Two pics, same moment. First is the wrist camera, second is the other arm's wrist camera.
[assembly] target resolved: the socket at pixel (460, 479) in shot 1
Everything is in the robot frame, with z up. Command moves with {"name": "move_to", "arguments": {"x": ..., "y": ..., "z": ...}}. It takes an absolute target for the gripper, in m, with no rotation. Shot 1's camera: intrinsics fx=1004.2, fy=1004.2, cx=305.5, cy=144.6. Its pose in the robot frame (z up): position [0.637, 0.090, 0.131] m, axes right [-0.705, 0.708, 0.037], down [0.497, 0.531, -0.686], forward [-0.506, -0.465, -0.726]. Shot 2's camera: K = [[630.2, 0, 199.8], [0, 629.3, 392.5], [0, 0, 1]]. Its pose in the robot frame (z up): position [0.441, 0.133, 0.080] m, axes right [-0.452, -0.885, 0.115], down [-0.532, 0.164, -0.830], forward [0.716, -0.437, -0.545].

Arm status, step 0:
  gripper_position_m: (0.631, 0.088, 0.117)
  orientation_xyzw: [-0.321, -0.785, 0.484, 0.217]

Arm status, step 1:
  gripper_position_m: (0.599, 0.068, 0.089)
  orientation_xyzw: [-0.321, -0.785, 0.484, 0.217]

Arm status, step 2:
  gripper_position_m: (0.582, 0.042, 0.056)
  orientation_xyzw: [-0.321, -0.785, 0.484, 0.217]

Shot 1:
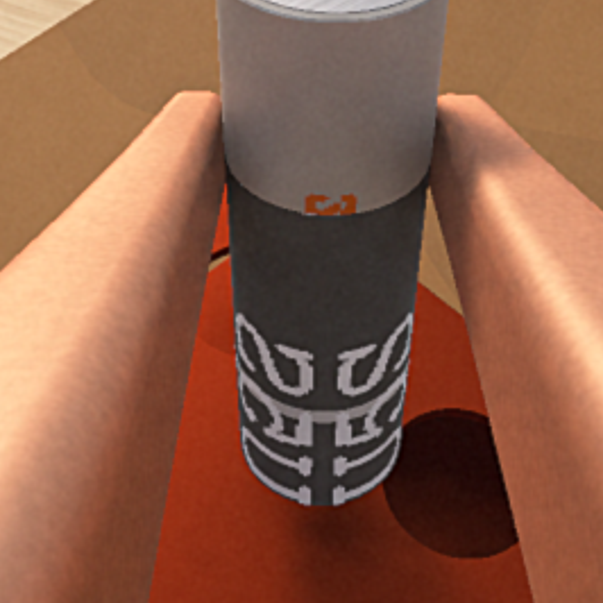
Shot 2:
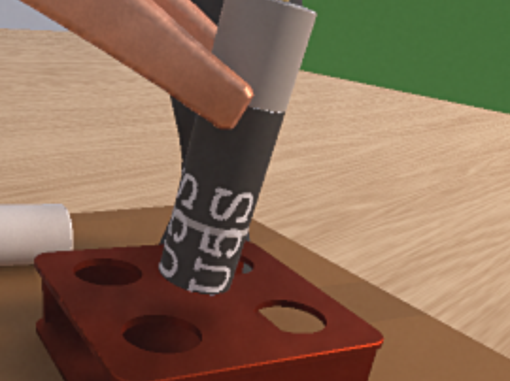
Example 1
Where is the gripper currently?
(0.582, 0.042, 0.056)
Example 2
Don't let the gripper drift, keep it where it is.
{"name": "move_to", "arguments": {"x": 0.582, "y": 0.042, "z": 0.056}}
